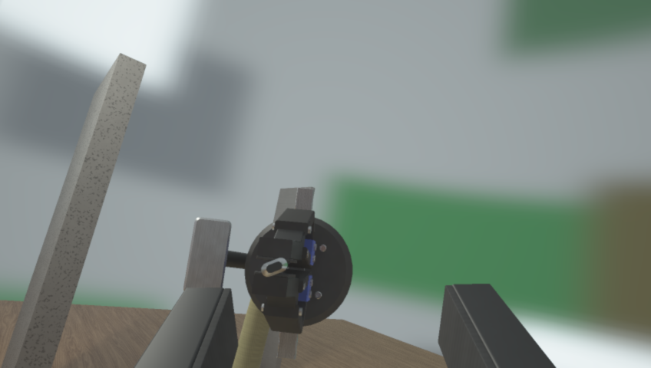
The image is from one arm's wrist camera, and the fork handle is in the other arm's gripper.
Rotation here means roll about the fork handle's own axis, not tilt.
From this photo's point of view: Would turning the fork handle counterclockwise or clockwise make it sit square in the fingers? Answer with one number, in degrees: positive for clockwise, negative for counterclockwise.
27
